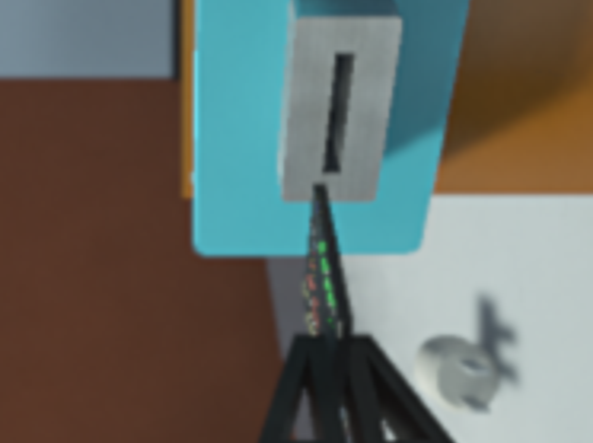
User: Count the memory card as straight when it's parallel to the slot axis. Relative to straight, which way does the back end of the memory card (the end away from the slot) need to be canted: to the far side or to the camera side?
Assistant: Far side
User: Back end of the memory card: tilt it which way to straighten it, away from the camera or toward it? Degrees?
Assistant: Away from the camera, 4°
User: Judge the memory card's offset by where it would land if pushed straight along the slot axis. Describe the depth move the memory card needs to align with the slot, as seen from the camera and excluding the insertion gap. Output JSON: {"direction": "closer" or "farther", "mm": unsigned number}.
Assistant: {"direction": "closer", "mm": 16}
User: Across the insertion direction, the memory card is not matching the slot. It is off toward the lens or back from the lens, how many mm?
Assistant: Back from the lens, 16 mm.
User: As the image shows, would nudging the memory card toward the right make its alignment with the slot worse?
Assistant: No
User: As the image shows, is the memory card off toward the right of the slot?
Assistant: No
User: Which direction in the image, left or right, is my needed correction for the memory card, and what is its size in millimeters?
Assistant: Right, 8 mm
